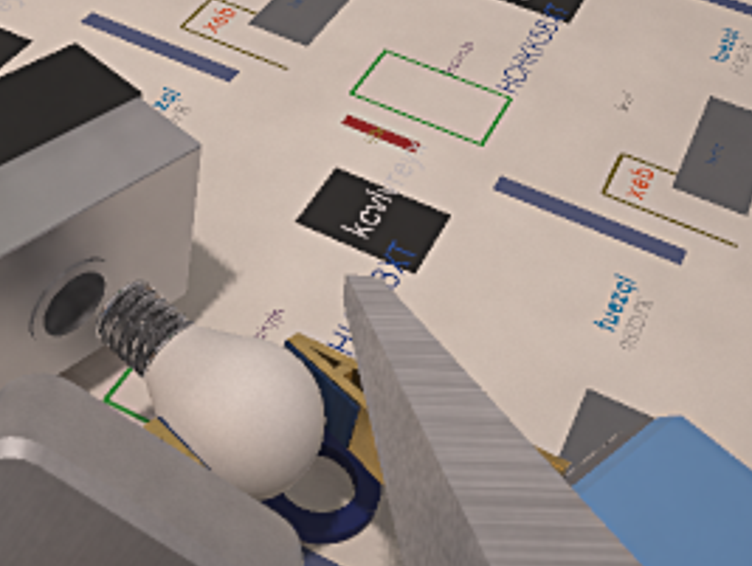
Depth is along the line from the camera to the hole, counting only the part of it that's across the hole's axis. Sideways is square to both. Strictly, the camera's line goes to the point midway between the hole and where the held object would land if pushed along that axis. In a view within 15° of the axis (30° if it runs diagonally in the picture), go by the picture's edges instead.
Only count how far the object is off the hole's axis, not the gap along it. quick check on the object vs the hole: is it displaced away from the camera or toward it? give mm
toward the camera, 9 mm
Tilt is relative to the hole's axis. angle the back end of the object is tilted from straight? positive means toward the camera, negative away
-5°
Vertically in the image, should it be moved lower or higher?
Lower
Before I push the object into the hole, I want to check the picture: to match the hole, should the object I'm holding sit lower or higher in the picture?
lower
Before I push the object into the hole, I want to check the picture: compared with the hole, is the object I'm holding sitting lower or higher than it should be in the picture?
higher
